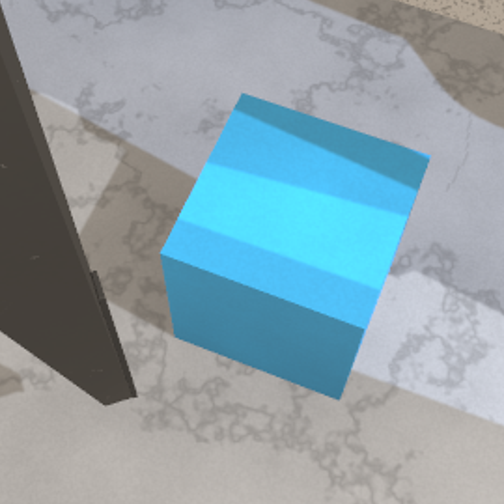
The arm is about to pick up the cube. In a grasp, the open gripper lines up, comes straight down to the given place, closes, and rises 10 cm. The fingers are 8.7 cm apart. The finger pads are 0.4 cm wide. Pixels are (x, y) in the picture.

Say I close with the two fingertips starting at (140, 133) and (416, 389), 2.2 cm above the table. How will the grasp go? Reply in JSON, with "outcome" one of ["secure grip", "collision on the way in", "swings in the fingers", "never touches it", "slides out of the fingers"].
{"outcome": "secure grip"}
